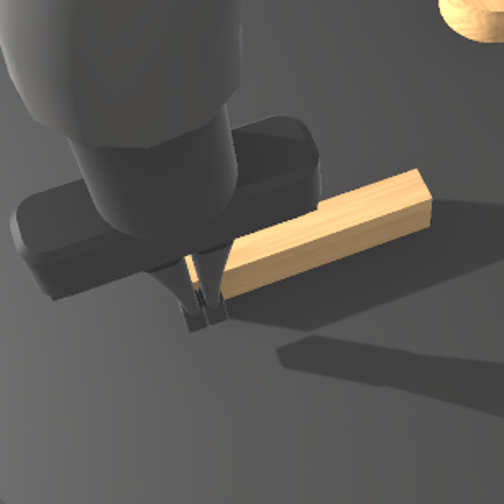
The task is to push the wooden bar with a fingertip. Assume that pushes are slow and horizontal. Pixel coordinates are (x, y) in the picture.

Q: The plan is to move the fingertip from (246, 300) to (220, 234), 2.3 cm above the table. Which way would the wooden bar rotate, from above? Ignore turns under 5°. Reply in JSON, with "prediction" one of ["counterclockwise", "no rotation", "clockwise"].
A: {"prediction": "clockwise"}

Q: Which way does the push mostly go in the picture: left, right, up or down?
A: up
